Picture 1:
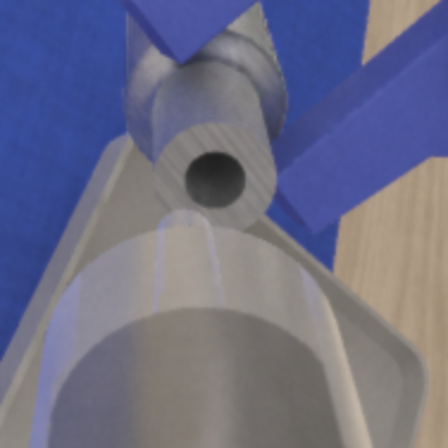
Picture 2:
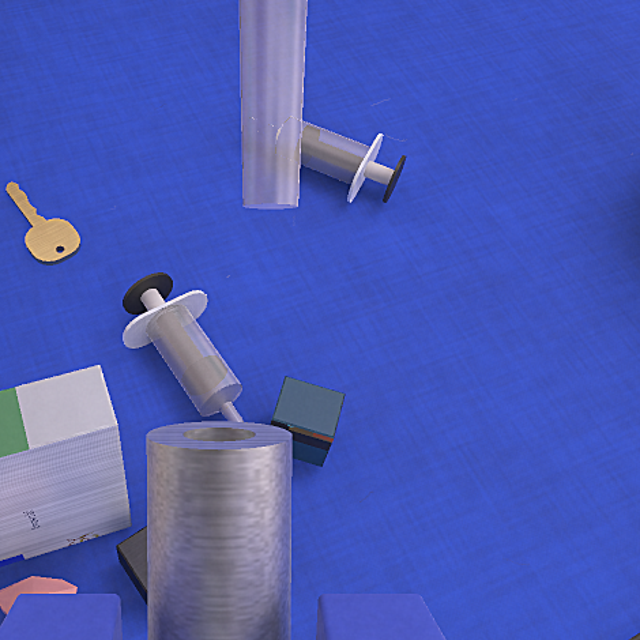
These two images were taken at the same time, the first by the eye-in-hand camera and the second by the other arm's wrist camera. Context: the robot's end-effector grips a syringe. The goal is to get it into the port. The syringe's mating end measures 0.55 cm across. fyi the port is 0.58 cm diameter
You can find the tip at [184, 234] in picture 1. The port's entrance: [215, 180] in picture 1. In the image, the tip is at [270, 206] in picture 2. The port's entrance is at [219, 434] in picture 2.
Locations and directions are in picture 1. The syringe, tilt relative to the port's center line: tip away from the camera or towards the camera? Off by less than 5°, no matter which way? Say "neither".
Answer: neither
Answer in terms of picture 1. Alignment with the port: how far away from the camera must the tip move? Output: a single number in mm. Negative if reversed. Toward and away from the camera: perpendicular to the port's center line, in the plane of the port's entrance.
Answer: 2.9
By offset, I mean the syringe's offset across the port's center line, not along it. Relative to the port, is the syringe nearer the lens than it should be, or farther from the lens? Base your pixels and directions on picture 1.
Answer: Nearer
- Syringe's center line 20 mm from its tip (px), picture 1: [192, 352]
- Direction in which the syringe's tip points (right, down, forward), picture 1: [-0.08, -0.36, 0.93]
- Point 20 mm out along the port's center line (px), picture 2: [219, 181]
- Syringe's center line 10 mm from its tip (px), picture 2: [272, 78]
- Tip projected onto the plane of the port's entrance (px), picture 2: [269, 431]
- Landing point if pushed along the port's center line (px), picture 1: [179, 154]
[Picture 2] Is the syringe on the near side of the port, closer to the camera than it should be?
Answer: No
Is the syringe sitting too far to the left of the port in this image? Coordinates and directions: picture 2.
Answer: No
